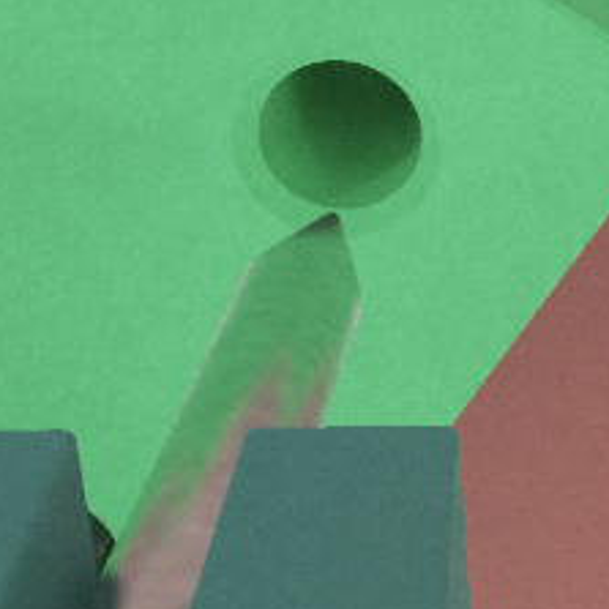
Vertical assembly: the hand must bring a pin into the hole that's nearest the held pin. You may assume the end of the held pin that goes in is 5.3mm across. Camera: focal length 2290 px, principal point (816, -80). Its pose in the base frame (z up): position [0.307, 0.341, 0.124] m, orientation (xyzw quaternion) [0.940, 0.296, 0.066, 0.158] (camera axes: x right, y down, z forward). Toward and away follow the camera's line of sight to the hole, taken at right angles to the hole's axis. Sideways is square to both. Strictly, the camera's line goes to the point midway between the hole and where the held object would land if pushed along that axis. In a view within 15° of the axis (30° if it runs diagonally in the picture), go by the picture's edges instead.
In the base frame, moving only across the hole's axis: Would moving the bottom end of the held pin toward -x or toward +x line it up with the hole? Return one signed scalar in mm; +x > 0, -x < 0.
-0.9
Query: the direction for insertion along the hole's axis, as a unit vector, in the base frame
[0.00, 0.00, -1.00]
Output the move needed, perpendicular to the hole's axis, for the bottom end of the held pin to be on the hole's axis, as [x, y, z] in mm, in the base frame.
[-0.9, -0.6, 0.0]
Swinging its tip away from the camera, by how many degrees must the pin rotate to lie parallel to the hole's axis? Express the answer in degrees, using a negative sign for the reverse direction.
-2
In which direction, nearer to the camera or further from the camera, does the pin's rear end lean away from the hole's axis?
Nearer
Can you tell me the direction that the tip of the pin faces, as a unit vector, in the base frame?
[0.02, -0.03, -1.00]
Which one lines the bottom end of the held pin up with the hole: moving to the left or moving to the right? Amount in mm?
Left, 1.1 mm
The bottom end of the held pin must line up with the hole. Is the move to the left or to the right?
Left
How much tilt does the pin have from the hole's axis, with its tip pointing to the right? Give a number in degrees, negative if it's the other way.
1
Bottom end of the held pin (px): (332, 219)
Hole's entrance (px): (336, 144)
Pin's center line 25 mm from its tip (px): (209, 521)
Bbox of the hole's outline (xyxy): [254, 68, 419, 218]
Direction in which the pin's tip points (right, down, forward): [-0.03, -0.31, 0.95]
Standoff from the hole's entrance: 8.1 mm
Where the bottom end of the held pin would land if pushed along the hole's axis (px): (360, 144)
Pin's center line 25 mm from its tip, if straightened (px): (213, 541)
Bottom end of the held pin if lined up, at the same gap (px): (307, 219)
